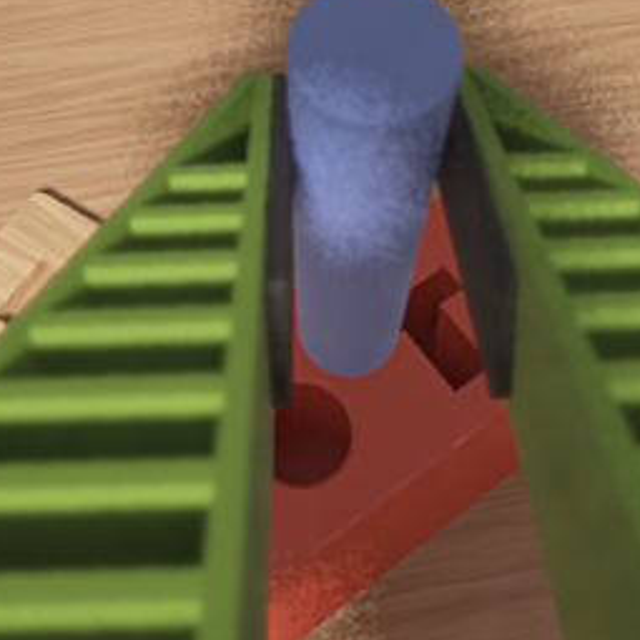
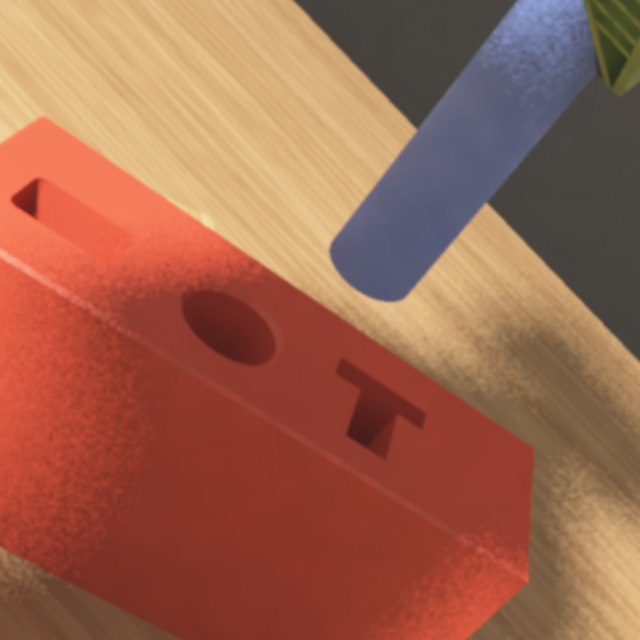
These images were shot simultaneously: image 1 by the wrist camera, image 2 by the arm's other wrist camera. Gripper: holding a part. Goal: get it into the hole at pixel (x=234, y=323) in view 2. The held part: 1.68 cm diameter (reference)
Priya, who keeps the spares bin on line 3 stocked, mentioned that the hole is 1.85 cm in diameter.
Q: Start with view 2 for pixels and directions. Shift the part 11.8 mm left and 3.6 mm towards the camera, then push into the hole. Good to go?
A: Not yet. Tilt the part's upper end 3° right and 8° away from the camera, pivoting on its leading end. Then make that move, and slide it straight in.
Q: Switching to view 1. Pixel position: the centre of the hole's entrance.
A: (300, 430)
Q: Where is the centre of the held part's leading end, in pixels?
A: (348, 325)
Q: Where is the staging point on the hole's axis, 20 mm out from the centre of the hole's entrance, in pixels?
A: (296, 386)
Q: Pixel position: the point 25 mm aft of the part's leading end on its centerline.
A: (353, 273)
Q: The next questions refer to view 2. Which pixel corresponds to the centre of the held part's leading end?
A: (371, 267)
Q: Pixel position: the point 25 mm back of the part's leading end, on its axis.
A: (446, 173)
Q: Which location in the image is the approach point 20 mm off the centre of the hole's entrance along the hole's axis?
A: (297, 249)
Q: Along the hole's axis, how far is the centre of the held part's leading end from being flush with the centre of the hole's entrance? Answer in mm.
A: 24.5 mm
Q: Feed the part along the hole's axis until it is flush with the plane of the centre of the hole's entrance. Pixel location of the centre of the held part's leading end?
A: (293, 354)
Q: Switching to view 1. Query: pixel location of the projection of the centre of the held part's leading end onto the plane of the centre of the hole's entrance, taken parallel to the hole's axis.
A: (348, 383)
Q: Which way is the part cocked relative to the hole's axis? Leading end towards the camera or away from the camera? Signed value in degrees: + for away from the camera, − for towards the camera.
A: 8
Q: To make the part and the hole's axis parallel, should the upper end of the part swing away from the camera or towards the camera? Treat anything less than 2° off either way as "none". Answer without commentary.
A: away
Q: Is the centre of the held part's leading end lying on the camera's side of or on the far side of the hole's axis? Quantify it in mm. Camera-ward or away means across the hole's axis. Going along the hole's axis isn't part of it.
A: 8.4 mm to the far side
